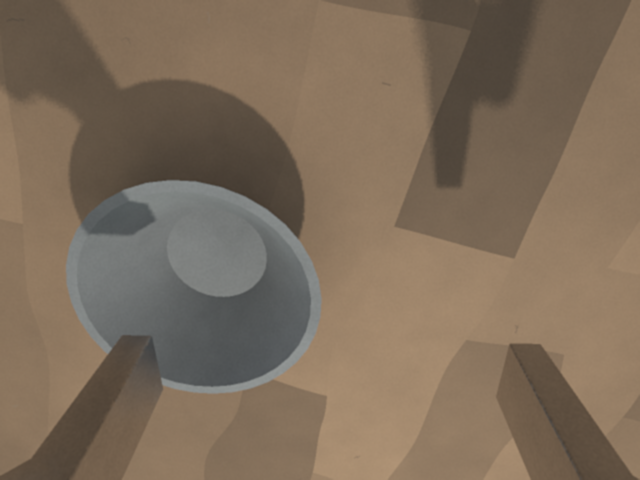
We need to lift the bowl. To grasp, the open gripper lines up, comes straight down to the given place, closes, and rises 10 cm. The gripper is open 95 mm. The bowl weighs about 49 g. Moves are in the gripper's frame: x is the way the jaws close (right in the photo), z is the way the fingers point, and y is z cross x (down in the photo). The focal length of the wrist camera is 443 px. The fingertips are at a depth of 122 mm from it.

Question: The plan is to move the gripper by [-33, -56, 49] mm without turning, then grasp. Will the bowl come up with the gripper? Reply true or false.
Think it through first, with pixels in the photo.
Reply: Open fingertips: [81, 121] and [377, 124]
Their height above the table: 15 mm
Way in: clear.
Between the pads: nothing. They close 3 mm to the side of it.
Answer: false
